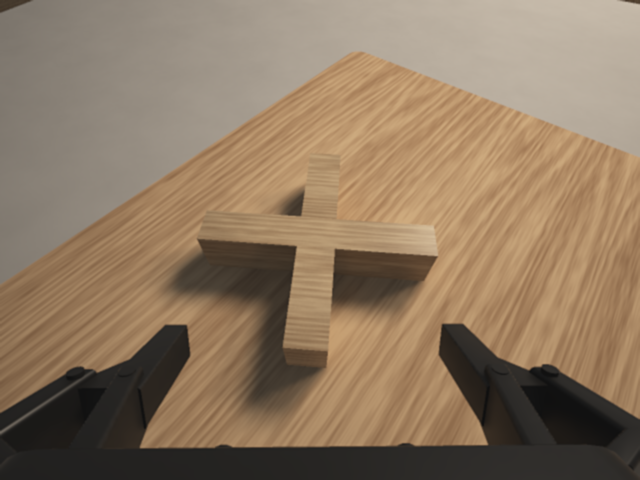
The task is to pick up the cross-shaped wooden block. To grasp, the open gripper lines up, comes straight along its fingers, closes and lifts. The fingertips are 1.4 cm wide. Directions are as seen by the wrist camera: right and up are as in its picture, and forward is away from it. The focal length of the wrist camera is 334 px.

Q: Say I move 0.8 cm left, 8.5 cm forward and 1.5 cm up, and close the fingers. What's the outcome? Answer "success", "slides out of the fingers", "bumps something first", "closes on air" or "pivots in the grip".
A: success

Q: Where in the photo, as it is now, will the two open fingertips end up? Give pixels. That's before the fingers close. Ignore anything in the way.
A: (227, 278) and (380, 278)

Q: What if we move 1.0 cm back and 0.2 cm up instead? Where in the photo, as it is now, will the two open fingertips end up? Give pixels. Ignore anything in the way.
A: (178, 344) and (449, 343)
